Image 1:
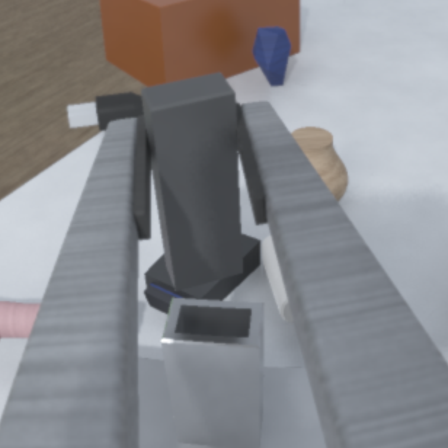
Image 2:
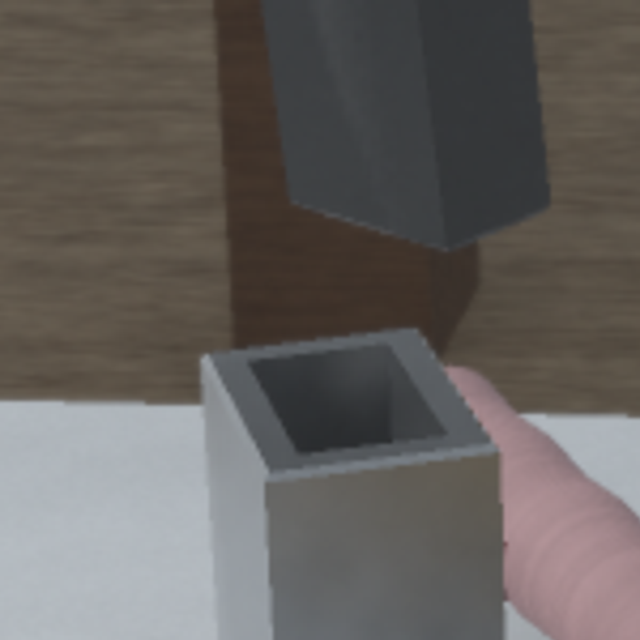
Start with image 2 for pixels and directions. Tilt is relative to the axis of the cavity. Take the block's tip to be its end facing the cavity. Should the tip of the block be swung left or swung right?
It should be swung left.
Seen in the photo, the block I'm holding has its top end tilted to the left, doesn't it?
Yes
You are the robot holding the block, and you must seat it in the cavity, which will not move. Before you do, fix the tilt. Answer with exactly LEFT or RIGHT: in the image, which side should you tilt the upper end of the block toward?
RIGHT
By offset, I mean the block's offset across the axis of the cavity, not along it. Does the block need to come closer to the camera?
Yes.
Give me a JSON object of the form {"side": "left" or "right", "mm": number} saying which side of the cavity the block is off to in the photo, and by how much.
{"side": "right", "mm": 5}
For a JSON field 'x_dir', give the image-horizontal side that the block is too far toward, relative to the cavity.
right
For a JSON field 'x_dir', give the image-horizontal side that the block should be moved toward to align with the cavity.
left
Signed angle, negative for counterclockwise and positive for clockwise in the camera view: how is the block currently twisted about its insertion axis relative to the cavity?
-25°
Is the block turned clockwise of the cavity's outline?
No.
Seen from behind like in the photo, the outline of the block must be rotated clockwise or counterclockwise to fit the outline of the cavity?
clockwise
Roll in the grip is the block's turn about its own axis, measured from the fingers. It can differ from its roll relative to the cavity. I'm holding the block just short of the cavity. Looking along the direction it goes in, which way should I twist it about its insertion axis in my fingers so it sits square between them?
Clockwise
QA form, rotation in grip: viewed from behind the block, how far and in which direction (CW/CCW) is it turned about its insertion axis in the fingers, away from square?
13° CCW
